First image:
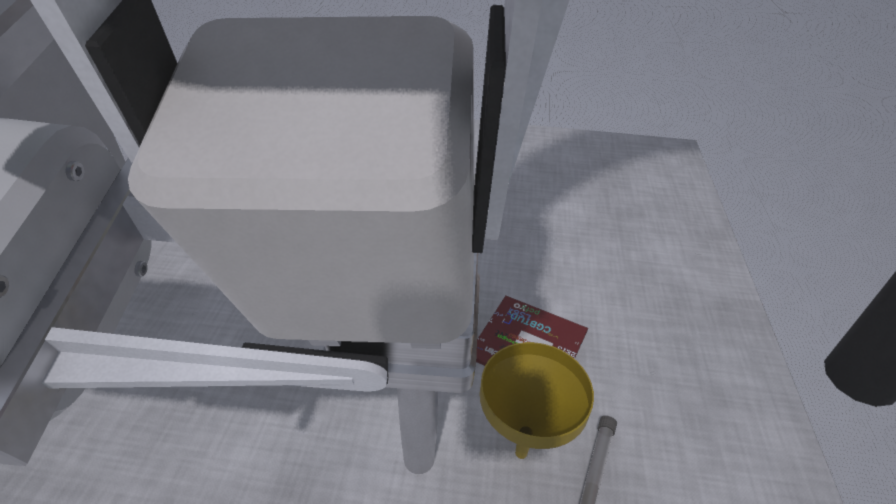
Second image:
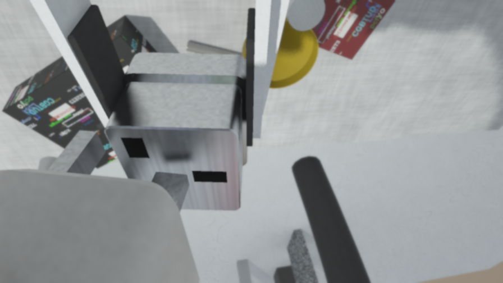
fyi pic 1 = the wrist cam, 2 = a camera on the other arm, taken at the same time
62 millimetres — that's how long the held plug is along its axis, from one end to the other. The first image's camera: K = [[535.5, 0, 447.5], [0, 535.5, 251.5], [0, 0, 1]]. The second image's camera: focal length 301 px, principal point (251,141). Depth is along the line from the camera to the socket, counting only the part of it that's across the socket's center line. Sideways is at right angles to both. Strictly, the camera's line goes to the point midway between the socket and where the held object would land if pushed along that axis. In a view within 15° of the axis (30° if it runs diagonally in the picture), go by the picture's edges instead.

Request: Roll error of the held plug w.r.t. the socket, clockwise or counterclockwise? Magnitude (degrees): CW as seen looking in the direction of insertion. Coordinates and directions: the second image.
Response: Counterclockwise, 1 degree
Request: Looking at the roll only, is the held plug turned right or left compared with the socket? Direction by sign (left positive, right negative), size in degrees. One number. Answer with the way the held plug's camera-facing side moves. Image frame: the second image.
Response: 1
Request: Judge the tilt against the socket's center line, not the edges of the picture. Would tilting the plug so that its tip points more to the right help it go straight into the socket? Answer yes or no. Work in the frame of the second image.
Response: no
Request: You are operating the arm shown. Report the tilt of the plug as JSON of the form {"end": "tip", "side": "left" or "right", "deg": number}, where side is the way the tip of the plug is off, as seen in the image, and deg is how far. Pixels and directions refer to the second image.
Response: {"end": "tip", "side": "right", "deg": 7}
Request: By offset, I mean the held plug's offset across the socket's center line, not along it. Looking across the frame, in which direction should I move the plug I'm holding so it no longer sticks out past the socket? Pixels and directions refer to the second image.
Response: To the right.
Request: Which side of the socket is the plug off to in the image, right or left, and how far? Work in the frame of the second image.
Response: Left, 9.2 mm
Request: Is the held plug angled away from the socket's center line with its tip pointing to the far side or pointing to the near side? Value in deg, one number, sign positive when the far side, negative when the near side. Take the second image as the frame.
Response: 2
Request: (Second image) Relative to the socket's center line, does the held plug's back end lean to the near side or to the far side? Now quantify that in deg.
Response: Near side, 2 degrees
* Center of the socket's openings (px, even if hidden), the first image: (402,275)
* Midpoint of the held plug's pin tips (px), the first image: (382,300)
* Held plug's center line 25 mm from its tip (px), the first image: (361,242)
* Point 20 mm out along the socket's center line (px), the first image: (397,222)
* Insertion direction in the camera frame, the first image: [-0.02, 0.59, 0.81]
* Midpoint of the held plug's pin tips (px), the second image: (145,174)
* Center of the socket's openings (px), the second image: (182,176)
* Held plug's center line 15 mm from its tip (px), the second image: (119,226)
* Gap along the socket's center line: 2.1 mm
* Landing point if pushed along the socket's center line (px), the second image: (147,167)
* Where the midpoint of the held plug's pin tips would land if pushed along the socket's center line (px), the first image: (382,304)
